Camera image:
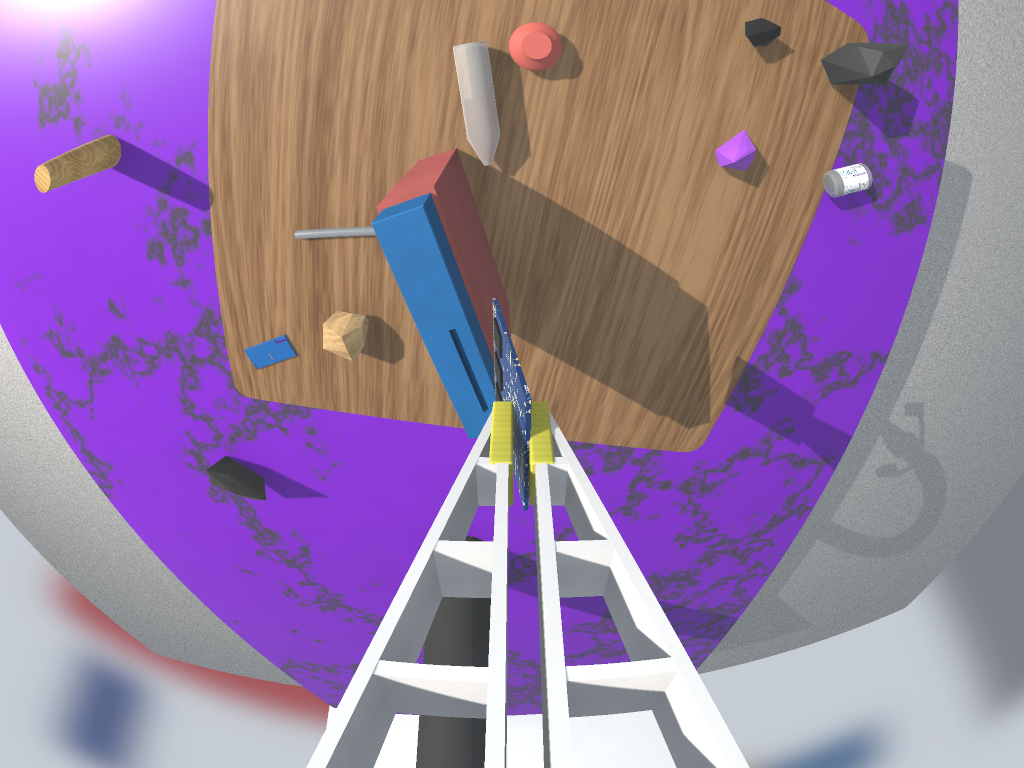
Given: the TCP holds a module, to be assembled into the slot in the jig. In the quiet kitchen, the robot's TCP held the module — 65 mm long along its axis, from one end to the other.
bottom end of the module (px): [495, 348]
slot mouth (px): [470, 373]
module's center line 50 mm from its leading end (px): [517, 428]
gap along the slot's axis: 8 mm
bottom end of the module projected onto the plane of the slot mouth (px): [495, 338]
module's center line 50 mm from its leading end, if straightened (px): [496, 433]
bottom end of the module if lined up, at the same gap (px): [469, 384]
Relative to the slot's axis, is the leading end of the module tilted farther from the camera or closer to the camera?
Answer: farther
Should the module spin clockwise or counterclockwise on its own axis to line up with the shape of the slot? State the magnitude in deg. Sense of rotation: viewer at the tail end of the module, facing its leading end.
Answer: counterclockwise, 16 deg
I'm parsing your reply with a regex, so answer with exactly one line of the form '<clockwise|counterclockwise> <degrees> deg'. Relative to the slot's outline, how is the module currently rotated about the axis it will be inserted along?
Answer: clockwise 16 deg
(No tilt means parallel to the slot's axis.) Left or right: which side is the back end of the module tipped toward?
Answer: Right
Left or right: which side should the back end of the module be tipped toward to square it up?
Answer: Left
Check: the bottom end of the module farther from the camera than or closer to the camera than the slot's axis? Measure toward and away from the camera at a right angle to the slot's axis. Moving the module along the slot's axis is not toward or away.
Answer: closer
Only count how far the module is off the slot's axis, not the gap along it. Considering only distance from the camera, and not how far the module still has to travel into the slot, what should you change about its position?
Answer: Move it farther from the camera
